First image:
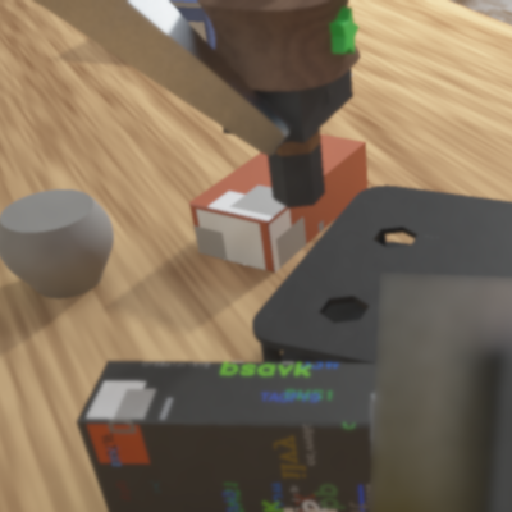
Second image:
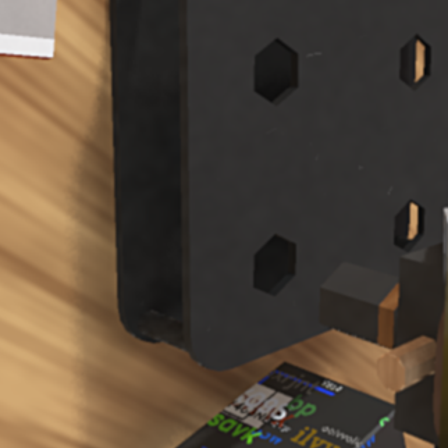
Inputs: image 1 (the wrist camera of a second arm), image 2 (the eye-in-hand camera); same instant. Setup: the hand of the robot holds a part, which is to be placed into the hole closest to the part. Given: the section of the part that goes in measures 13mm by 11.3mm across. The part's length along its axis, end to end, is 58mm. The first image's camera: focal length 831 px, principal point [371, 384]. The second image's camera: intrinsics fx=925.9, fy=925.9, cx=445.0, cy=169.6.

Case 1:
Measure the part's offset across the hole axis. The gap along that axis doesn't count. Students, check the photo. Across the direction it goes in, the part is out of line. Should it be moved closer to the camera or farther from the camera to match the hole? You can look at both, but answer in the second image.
Farther
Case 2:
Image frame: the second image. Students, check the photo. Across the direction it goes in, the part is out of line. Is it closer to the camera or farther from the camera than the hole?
Closer
